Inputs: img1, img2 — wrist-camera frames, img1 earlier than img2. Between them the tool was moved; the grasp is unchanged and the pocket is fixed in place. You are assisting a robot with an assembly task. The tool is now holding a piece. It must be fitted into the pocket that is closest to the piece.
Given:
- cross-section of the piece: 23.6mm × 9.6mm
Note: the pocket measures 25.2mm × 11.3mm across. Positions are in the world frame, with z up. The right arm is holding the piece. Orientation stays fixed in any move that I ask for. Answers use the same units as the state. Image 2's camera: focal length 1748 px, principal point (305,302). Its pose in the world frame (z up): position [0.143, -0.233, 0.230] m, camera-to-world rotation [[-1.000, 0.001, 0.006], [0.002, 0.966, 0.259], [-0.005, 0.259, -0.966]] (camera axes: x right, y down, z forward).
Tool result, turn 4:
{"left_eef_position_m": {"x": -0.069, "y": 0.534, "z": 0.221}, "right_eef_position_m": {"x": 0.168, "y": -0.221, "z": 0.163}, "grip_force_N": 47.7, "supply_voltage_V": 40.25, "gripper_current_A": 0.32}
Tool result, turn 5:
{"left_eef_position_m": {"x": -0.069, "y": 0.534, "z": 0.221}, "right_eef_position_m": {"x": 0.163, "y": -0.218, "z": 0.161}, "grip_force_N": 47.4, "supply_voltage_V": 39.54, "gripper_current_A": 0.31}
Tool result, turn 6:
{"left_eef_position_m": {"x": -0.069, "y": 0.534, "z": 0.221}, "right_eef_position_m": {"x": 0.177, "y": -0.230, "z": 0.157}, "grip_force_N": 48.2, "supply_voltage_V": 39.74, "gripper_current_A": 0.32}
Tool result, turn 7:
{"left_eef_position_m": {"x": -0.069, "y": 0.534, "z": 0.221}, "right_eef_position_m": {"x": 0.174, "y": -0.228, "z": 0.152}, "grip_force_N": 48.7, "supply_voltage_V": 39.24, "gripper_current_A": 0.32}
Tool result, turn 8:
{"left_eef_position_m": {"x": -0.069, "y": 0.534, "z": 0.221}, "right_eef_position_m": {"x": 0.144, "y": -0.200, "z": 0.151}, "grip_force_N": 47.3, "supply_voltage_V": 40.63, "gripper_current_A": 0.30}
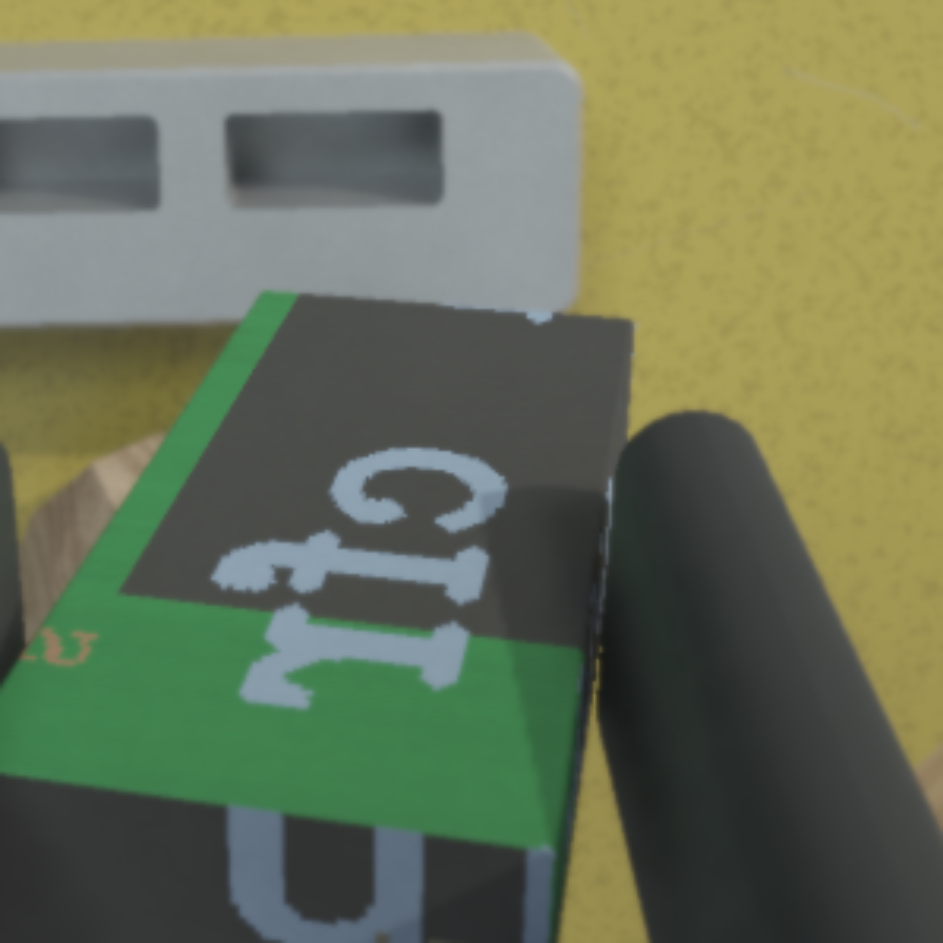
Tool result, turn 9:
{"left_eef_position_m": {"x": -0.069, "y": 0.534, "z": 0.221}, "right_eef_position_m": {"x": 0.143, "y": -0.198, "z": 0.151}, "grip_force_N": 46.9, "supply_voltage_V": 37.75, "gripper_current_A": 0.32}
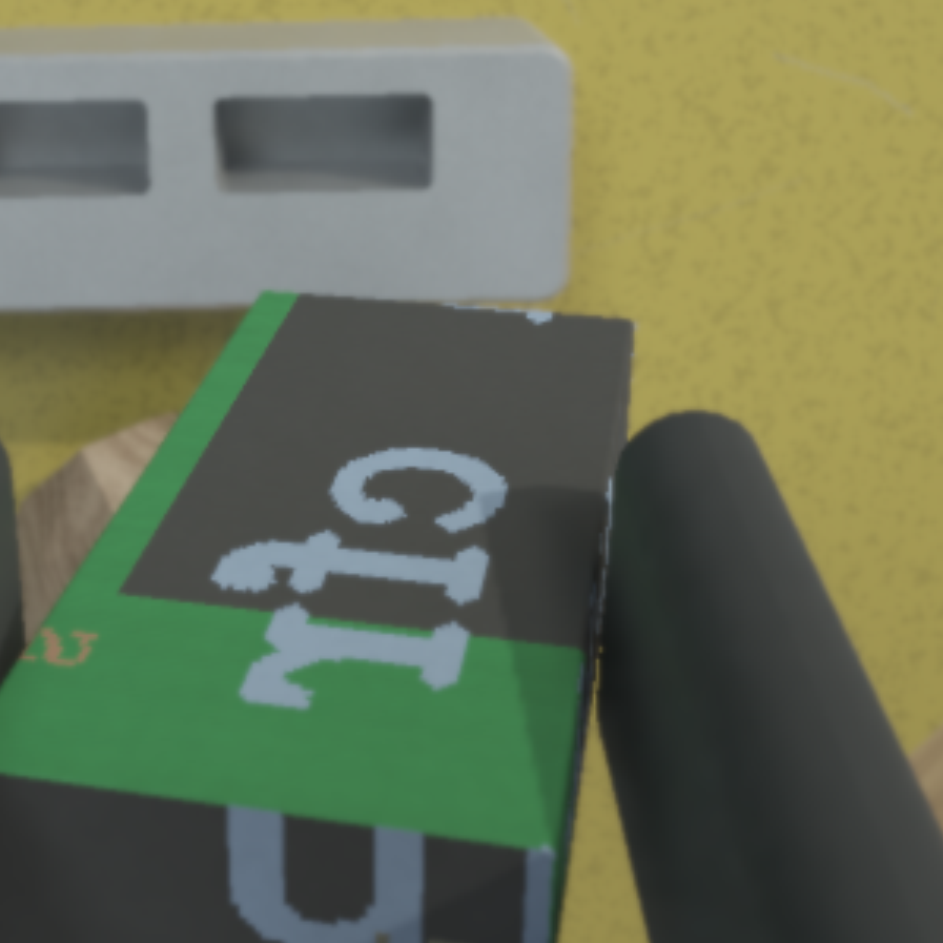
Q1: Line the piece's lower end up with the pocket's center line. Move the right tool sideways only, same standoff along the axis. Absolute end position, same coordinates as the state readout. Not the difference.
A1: {"x": 0.150, "y": -0.196, "z": 0.151}

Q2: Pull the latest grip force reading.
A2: 46.9 N

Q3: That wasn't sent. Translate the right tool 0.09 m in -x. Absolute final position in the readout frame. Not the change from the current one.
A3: {"x": 0.053, "y": -0.198, "z": 0.151}
